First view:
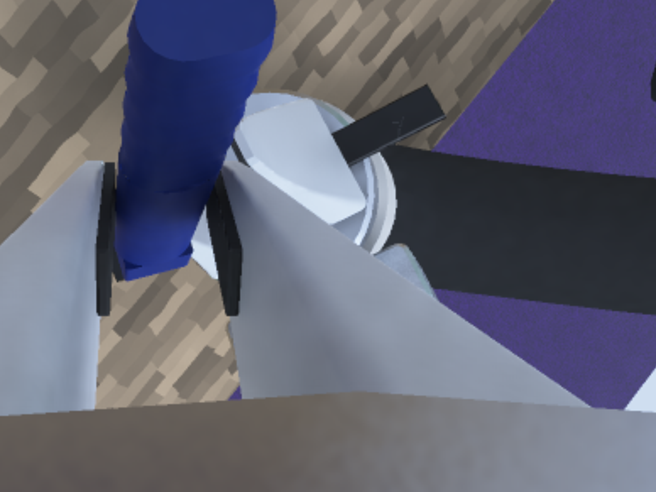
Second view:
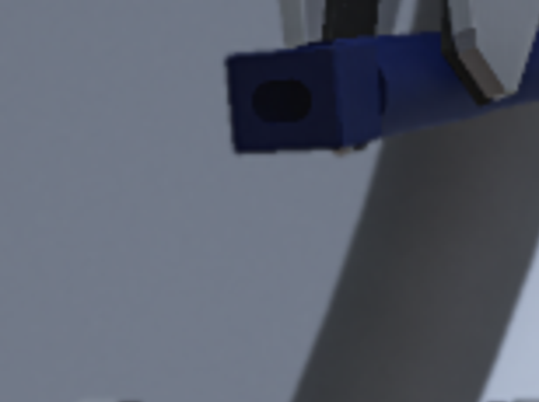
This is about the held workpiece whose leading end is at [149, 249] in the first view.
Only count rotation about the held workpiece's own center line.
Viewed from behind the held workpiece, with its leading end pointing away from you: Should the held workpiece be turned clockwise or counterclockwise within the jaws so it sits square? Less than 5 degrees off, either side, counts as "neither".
Clockwise
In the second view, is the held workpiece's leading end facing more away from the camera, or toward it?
Toward
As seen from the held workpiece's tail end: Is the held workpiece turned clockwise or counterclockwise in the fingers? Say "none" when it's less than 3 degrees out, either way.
Counterclockwise
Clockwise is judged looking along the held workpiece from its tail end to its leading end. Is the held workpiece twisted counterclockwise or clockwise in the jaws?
Counterclockwise
